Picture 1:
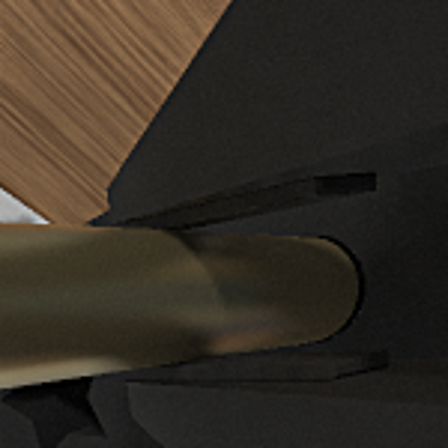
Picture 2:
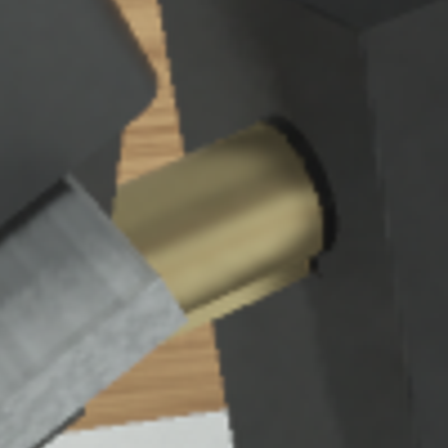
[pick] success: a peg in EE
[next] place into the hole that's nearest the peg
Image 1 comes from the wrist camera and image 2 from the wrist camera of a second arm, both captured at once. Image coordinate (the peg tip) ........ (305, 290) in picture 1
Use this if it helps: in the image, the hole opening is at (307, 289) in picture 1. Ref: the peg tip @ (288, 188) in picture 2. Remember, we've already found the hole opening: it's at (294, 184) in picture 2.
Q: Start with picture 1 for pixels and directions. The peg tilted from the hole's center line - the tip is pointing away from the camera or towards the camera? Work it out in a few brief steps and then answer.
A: Tip at (305, 290)
50 mm back along its center line: (84, 301)
If it were straight, that would be at (121, 325)
The difference has a component of 33.1 px away from the camera
At about 9.91 px/mm, that's 33.1 / 9.91 = 3.3 mm
Its tail end leans asin(3.3 / 50) = 4° that way, so its tip points towards the camera
=> Towards
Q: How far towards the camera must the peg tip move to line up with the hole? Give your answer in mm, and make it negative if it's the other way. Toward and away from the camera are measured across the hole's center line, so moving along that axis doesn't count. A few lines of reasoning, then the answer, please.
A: Picture 1: tip at (305, 290), hole at (307, 289)
Picture 2: tip at (288, 188), hole at (294, 184)
Let g be the gap along the axis, d the offset away from picture 1's camera, and s the offset downward in picture 1
s ≈ 0.0 mm
In picture 1 it looks 0.3 mm out along the axis: 0.31 g + 0.95 d = 0.3
In picture 2 it looks 0.7 mm out along the axis: 0.9 g + 0.3 d - 0.31 s = 0.7
Solving: g = 0.8 mm, d = 0.1 mm
=> +0.1
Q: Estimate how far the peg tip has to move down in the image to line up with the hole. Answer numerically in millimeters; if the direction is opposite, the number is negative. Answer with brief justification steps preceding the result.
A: Tip at (305, 290), hole at (307, 289)
Gap along the axis ≈ 0.7 mm
Pushed straight in, it lands at (307, 290)
Its miss has a component of 0.2 px down in the image
Scale that way ≈ 7.76 px/mm
Offset = 0.2 / 7.76 = 0.0 mm
=> 0.0
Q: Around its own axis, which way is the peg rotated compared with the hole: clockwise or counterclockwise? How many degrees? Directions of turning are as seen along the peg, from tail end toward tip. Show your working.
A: Across its tip, its midline runs from (289, 241) to (321, 339)
Matched to the hole, that would run from (287, 242) to (323, 338)
So it's rolled about 3° clockwise
=> 3 deg clockwise
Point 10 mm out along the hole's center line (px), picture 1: (281, 294)
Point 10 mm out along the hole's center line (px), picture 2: (205, 223)
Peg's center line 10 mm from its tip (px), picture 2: (196, 229)
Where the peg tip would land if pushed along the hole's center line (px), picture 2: (294, 185)
